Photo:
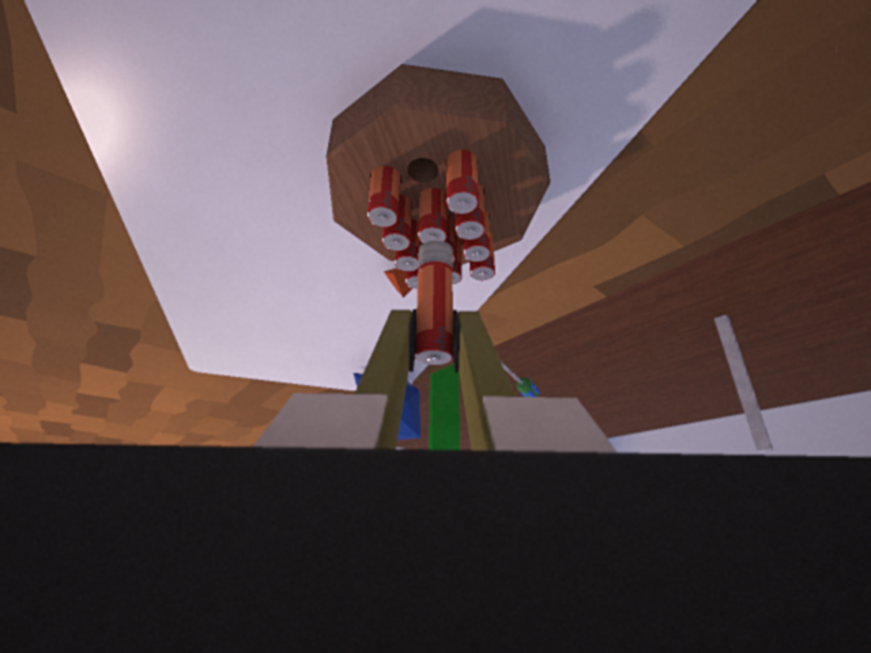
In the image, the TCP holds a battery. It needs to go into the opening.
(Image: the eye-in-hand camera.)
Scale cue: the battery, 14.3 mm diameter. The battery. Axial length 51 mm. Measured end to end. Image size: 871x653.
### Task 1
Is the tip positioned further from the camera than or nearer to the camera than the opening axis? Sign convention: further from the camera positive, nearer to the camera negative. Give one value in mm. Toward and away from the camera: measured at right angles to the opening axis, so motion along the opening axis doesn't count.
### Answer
-2
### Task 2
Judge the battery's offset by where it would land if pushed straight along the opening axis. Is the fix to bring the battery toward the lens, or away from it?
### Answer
Away from the lens, 2 mm.
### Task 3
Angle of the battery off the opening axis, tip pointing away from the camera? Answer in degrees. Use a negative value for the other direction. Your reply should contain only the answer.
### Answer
1
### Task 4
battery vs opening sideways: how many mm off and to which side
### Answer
7 mm, right
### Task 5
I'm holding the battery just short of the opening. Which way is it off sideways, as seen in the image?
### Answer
Right.
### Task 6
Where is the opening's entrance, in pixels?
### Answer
(423,170)
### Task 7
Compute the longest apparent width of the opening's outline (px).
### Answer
32 px
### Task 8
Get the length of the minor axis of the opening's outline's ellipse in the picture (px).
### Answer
25 px
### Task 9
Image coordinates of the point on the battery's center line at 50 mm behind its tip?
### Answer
(434,358)
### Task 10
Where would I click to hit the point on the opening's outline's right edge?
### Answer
(438,171)
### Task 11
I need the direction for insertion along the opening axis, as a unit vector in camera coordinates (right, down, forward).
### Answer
[0.01, -0.89, 0.45]
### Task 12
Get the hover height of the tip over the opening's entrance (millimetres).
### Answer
49 mm
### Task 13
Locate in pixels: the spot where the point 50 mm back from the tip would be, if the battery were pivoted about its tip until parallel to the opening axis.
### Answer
(434,358)
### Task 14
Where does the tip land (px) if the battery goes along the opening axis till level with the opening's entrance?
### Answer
(436,167)
